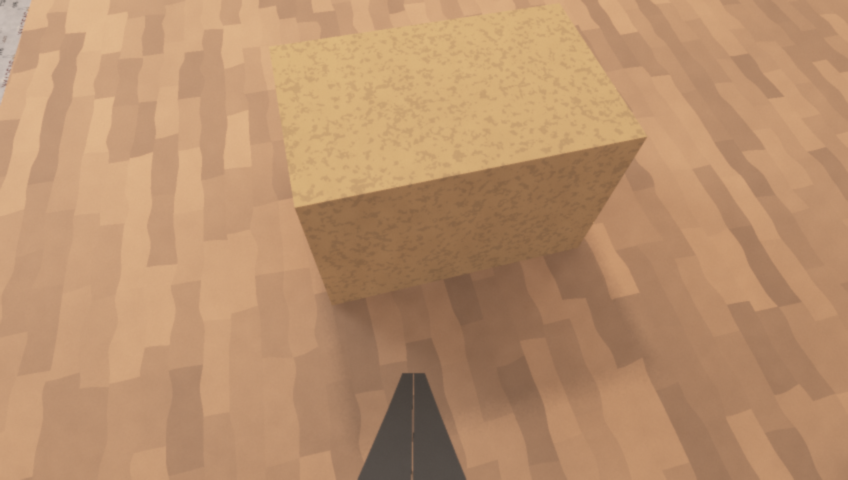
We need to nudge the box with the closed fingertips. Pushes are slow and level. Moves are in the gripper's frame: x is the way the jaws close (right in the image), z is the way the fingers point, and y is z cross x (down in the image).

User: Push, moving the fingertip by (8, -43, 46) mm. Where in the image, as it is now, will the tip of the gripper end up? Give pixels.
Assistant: (442, 184)

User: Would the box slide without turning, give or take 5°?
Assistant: Yes
